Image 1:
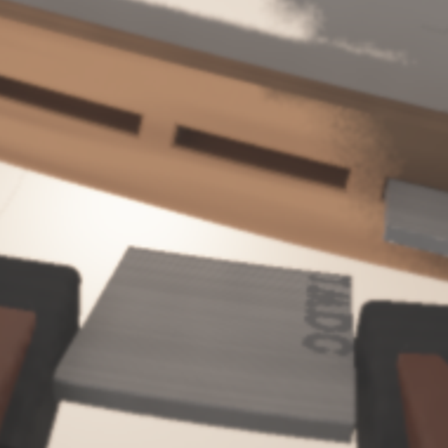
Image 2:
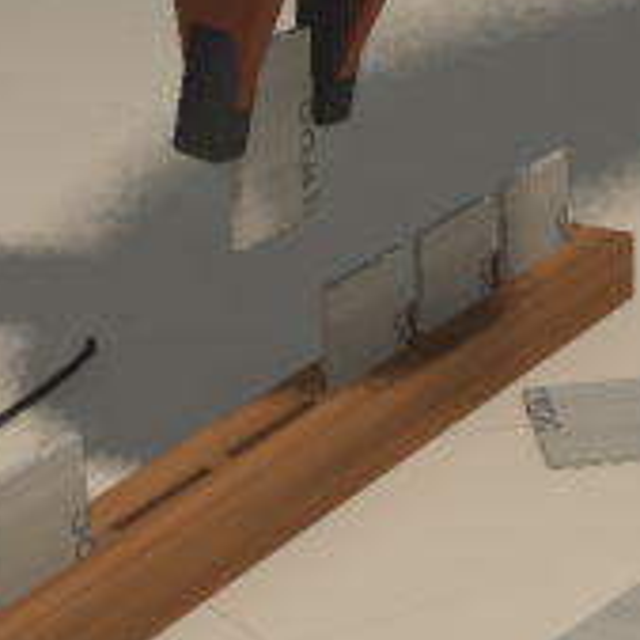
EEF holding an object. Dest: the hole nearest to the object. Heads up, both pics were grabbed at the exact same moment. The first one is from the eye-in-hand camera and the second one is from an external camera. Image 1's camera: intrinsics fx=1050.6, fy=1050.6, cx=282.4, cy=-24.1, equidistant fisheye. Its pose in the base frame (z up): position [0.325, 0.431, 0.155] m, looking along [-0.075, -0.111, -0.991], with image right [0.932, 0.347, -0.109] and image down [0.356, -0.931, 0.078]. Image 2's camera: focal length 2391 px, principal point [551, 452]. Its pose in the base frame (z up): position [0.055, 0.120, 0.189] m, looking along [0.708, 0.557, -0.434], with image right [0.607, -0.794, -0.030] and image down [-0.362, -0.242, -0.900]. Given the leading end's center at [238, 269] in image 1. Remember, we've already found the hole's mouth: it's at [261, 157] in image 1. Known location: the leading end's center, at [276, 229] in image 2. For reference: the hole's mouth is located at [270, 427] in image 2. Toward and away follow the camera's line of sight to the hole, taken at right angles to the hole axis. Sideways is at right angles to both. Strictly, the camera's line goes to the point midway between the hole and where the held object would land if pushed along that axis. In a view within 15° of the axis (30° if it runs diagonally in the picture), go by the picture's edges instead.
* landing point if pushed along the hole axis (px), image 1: [277, 180]
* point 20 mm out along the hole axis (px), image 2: [261, 320]
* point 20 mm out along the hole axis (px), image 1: [239, 198]
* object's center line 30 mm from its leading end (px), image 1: [203, 403]
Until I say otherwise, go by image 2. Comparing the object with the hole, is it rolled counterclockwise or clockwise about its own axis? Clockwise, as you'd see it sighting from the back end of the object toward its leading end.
counterclockwise
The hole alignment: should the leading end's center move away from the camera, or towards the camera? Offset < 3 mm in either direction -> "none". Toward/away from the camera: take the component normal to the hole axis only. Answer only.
none
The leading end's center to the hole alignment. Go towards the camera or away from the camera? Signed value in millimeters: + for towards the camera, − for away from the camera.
0.7
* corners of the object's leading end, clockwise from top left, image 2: [233, 248], [306, 209], [316, 210], [244, 250]
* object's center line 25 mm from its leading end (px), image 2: [269, 82]
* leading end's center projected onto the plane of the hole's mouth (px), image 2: [292, 423]
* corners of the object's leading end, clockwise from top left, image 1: [128, 244], [352, 274], [349, 292], [127, 262]
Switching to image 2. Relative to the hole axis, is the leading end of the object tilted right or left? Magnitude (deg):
left, 2°
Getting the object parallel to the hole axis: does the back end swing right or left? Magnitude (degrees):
left, 2°
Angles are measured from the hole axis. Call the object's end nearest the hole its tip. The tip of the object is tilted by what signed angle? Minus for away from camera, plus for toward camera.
+3°
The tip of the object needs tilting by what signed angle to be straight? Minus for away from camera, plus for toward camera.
-3°
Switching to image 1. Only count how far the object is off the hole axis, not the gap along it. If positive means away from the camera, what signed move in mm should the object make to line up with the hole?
-2.0 mm
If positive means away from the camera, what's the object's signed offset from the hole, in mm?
+2.0 mm
